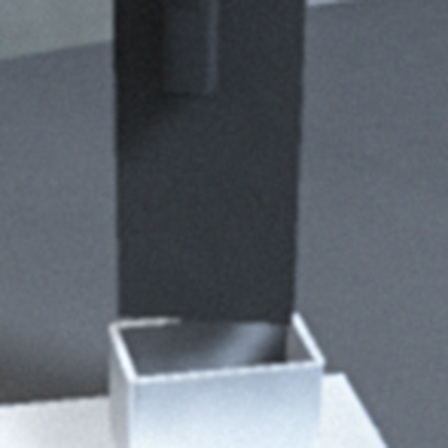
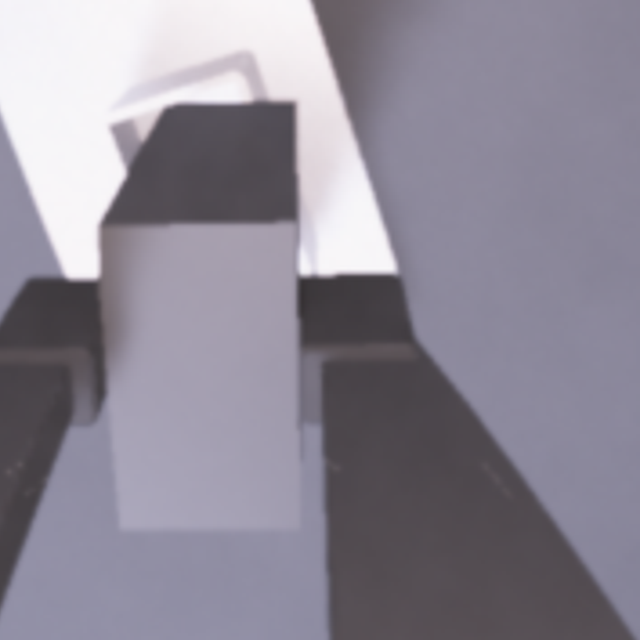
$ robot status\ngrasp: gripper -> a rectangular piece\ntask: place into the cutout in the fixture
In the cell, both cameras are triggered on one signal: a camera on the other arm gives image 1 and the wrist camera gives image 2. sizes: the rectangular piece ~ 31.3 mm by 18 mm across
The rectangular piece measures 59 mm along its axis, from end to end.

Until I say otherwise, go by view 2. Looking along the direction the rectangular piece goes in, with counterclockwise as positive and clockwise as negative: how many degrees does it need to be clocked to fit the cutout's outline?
17°
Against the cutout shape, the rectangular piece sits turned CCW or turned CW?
CW
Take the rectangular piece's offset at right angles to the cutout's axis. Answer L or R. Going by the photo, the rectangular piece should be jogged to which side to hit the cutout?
L
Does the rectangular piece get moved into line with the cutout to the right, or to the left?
left
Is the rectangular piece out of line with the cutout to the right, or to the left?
right
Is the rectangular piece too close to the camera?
Yes.
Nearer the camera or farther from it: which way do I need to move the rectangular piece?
Farther from it.
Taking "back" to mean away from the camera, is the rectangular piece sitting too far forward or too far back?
too far forward
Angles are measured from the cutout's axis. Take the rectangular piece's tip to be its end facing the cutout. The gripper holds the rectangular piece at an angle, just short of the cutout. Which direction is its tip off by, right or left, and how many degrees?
Left, 2 degrees
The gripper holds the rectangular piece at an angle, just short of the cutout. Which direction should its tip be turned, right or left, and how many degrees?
Right, 2 degrees
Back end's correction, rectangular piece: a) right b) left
b
